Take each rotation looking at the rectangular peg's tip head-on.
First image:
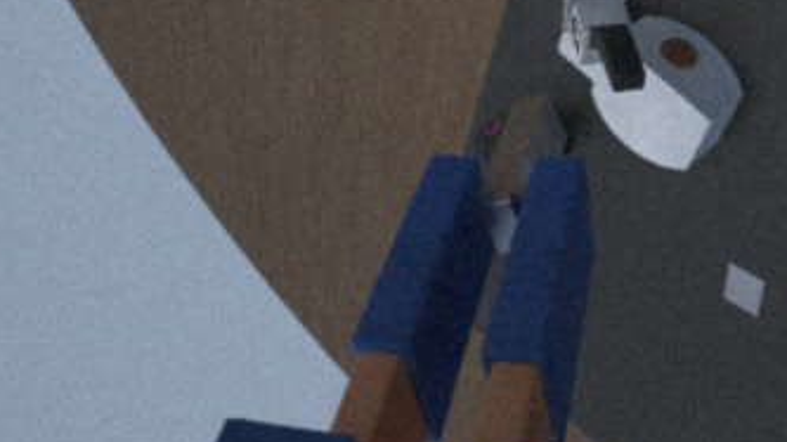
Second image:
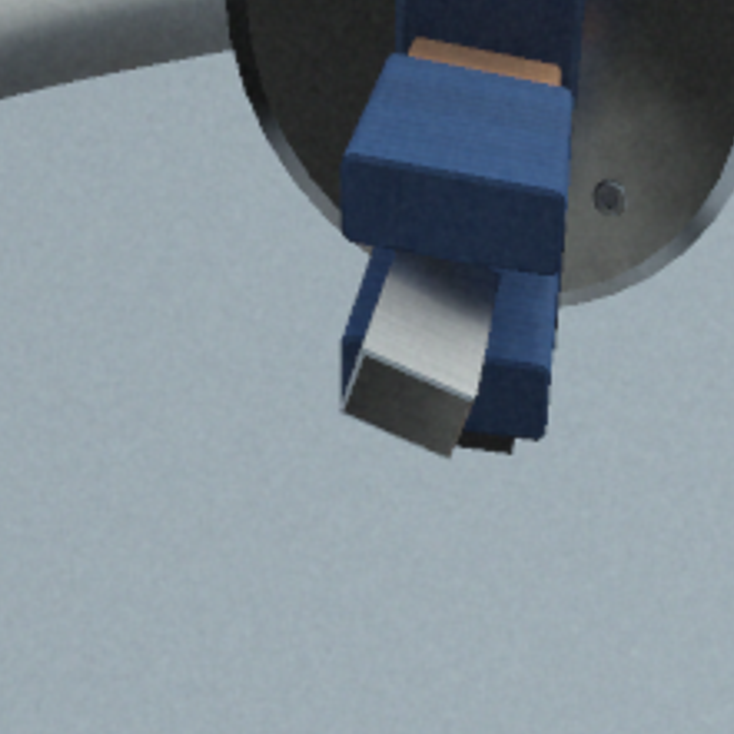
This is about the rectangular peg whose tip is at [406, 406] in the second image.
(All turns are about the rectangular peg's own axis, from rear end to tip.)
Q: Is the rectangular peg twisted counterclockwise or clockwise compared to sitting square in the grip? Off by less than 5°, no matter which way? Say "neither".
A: Clockwise

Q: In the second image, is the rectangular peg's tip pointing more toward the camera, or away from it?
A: Toward
